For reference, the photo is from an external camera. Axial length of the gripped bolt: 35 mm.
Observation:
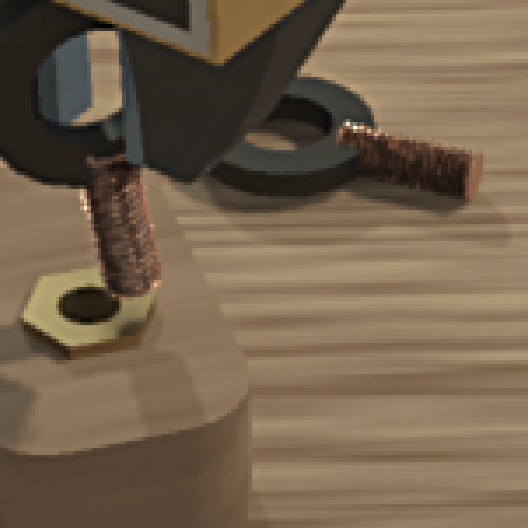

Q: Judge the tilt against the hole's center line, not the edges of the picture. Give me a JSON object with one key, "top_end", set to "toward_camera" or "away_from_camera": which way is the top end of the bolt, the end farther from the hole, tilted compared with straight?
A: {"top_end": "toward_camera"}
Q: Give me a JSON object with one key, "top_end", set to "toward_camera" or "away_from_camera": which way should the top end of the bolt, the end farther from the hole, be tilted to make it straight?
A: {"top_end": "away_from_camera"}
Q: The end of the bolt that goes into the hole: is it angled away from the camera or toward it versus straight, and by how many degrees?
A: Away from the camera, 3°
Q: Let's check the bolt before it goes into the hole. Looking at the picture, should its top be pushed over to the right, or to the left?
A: Right
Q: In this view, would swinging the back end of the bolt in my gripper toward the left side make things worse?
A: Yes
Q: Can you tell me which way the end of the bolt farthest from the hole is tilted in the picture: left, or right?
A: Left
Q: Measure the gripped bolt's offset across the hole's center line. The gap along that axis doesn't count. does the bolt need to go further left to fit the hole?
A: yes
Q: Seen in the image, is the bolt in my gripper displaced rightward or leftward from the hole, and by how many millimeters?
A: Rightward, 4.3 mm
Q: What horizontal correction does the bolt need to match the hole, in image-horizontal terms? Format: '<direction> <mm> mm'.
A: left 4.3 mm
